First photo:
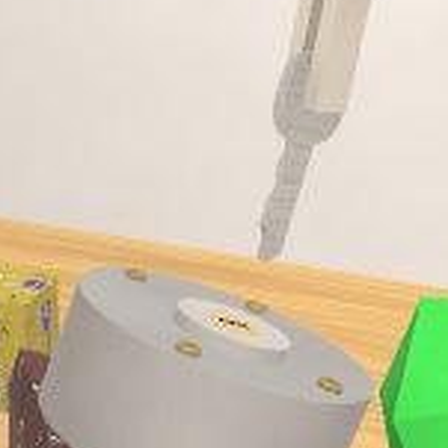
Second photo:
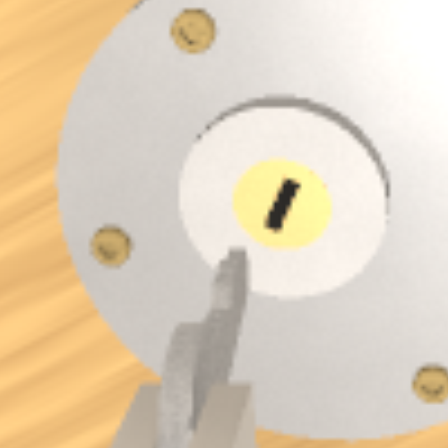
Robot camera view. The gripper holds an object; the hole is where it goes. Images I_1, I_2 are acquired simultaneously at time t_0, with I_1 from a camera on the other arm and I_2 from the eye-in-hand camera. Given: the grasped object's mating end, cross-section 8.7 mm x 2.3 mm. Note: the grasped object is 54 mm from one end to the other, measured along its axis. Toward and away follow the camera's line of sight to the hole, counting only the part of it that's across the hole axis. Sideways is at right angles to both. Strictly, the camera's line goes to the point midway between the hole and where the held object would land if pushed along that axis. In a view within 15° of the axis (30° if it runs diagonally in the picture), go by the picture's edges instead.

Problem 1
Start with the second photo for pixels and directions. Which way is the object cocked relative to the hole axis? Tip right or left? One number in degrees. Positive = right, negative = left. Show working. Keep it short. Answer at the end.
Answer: Tip at x=238, y=257
30 mm back along its center line: x=210, y=373
If it were straight, that would be at x=187, y=377
The difference has a component of 19.2 px right
At about 8.63 px/mm, that's 19.2 / 8.63 = 2.2 mm
Its tail end leans asin(2.2 / 30) = 4° that way, so its tip points left
Answer: -4

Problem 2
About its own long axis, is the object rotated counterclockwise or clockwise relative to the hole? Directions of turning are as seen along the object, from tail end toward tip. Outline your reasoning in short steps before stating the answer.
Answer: Across its tip, its midline runs from x=230, y=257 to x=247, y=256
Matched to the hole, that would run from x=231, y=254 to x=246, y=260
So it's rolled about 25° counterclockwise
Answer: Counterclockwise

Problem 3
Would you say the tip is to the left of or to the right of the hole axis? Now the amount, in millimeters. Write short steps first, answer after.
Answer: Tip at x=238, y=257, hole at x=281, y=205
Gap along the axis ≈ 19.0 mm
Pushed straight in, it lands at x=264, y=197
Its miss has a component of 18.6 px left
Scale that way ≈ 6.81 px/mm
Offset = 18.6 / 6.81 = 2.7 mm
Answer: Left, 2.7 mm

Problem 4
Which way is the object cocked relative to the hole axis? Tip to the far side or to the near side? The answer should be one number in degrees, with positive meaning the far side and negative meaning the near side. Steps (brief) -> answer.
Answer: If it were straight, the object would be seen about 30° from end-on
It's seen about 27° from end-on
Its tail end leans 30 - 27 = 3° to the near side, so its tip points to the far side
Answer: 3

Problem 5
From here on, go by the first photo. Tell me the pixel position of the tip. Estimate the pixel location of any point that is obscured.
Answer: x=263, y=260

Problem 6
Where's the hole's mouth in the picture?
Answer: x=233, y=323

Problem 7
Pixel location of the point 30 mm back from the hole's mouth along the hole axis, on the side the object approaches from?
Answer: x=275, y=217

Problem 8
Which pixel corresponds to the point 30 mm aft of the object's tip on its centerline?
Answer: x=297, y=146

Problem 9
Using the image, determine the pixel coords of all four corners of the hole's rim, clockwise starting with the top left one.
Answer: x=217, y=317, x=247, y=325, x=250, y=329, x=219, y=321

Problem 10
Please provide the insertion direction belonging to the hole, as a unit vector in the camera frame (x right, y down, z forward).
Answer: [-0.31, 0.92, 0.26]

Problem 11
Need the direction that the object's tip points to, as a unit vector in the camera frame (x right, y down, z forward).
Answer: [-0.24, 0.95, 0.20]

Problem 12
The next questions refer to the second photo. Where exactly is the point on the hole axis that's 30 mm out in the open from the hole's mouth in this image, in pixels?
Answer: x=241, y=306

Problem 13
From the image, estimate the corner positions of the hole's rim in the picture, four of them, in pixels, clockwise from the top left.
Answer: x=285, y=176, x=300, y=183, x=278, y=232, x=263, y=226

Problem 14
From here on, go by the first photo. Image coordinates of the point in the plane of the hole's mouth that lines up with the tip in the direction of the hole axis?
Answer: x=236, y=327

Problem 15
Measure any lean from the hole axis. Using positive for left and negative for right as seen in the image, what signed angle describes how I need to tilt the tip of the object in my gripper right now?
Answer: 5°

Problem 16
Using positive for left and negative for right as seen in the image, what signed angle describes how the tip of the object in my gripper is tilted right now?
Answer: -5°
